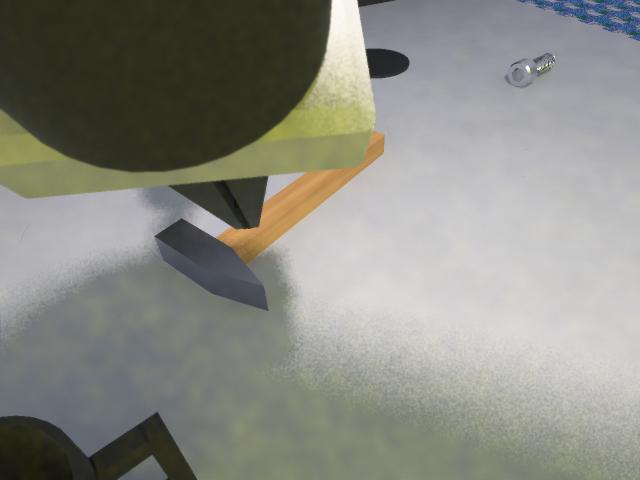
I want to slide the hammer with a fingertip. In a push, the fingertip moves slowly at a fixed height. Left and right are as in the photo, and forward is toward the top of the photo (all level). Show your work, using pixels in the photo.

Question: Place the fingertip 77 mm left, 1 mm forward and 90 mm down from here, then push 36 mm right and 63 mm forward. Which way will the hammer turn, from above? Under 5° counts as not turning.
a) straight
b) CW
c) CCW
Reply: Center of mass: [221, 251]
Path: [153, 325] to [221, 257]
The line of the push goes through the center of mass.
That leaves almost no lever to turn it.
Answer: a
